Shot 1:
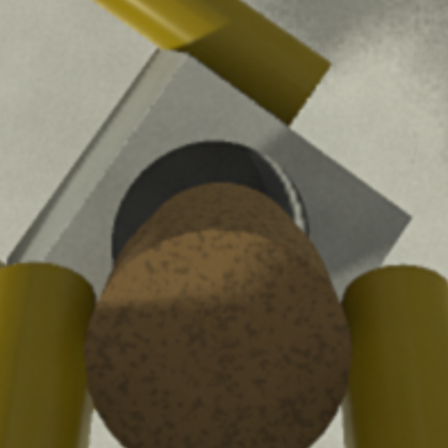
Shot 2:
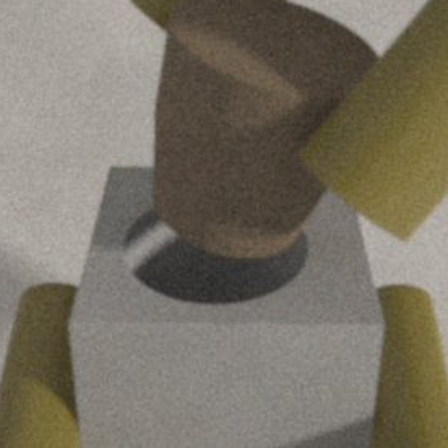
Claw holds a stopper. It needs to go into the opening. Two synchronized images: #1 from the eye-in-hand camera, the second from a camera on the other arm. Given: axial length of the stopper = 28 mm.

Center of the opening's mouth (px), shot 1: [212, 241]
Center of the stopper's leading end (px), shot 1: [220, 264]
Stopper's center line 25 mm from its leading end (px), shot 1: [218, 348]
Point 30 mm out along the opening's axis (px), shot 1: [259, 292]
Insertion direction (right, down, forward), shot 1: [-0.22, 0.00, 0.97]
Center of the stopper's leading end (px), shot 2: [227, 206]
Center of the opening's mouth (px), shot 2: [216, 243]
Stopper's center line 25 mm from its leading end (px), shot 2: [273, 57]
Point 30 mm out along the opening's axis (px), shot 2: [216, 56]
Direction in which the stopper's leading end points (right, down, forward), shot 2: [-0.26, 0.83, 0.49]
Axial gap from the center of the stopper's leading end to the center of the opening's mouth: 6 mm
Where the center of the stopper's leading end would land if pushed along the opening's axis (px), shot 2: [226, 238]
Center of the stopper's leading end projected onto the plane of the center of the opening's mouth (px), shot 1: [212, 256]
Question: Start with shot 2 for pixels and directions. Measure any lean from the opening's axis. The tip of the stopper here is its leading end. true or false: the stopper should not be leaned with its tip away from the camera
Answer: true
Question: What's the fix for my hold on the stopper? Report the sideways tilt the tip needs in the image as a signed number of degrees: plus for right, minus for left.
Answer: 13°
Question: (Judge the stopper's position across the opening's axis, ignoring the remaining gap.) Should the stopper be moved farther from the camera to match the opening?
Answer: No
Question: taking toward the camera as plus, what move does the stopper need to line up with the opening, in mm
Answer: +1 mm
